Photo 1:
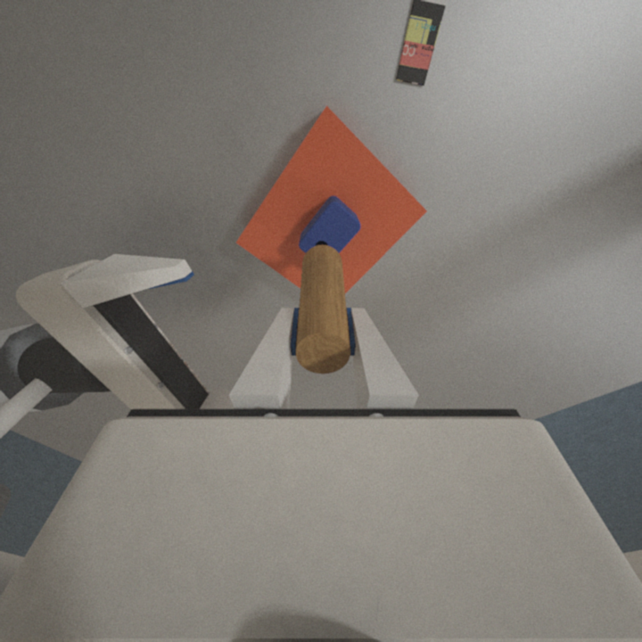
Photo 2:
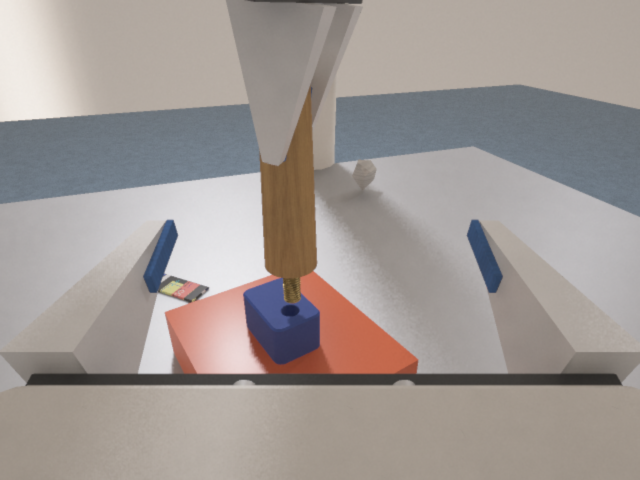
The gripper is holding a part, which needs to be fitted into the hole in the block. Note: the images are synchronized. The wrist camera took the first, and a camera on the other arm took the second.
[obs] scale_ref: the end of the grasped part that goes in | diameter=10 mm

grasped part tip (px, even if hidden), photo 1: (322, 252)
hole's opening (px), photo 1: (321, 247)
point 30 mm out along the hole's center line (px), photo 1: (321, 261)
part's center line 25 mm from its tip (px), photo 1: (322, 265)
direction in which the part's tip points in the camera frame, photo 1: [0.00, -0.56, 0.83]
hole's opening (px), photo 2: (290, 310)
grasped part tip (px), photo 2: (292, 298)
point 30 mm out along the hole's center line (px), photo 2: (288, 266)
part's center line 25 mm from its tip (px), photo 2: (290, 261)
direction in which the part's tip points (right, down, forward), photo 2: [0.00, 0.87, 0.48]
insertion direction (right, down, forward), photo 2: [0.00, 0.87, 0.48]
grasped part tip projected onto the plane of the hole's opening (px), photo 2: (292, 310)
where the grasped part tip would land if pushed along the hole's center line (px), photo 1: (322, 248)

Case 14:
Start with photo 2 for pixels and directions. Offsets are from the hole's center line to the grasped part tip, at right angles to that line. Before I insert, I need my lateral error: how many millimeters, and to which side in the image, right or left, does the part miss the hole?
2 mm, right

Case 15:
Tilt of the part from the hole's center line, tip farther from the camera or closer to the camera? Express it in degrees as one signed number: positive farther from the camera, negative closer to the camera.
0
